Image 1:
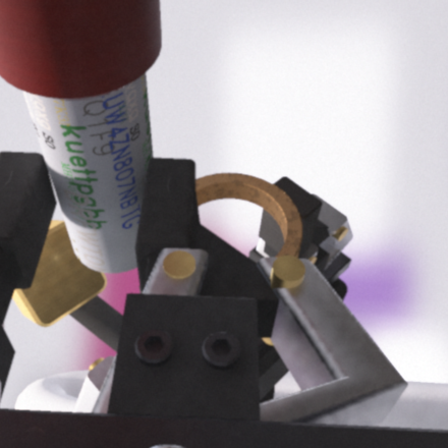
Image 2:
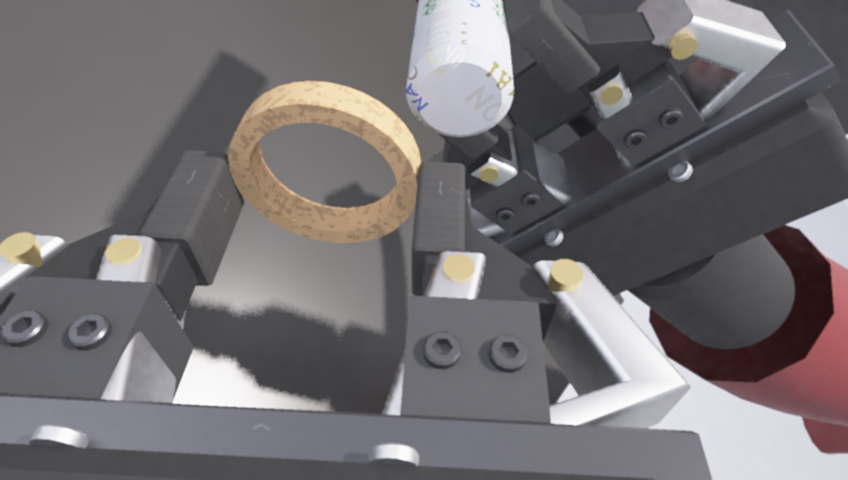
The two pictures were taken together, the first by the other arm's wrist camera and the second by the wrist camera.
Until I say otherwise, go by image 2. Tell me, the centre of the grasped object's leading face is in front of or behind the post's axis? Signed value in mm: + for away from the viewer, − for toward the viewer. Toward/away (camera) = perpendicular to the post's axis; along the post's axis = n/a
15.2

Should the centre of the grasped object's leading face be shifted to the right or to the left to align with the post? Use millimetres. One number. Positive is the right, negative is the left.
20.7

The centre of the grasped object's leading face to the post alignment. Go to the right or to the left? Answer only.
right

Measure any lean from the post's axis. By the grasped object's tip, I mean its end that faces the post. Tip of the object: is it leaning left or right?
Right.

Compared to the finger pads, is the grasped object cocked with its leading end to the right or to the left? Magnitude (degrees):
2° right
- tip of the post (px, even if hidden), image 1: [117, 241]
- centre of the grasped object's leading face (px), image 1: [229, 225]
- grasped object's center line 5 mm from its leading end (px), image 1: [229, 237]
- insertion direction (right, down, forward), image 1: [0.01, -0.59, -0.81]
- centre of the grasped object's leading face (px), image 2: [331, 158]
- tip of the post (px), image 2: [459, 100]
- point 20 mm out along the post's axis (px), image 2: [457, 179]
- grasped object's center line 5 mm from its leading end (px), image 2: [325, 177]
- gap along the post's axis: 3.2 mm
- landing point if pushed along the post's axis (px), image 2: [334, 147]
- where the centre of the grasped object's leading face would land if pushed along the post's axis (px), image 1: [230, 216]
